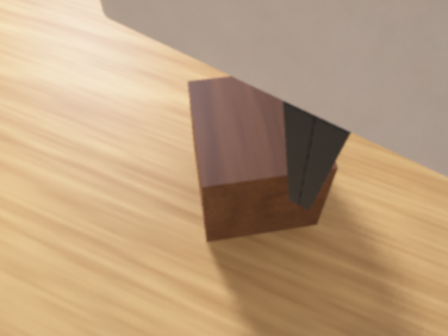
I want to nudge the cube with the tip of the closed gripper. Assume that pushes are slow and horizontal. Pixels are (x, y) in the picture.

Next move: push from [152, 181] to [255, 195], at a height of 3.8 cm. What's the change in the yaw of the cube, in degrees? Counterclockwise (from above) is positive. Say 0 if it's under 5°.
36

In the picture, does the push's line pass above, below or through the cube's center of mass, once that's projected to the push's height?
Below it

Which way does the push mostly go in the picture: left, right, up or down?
right
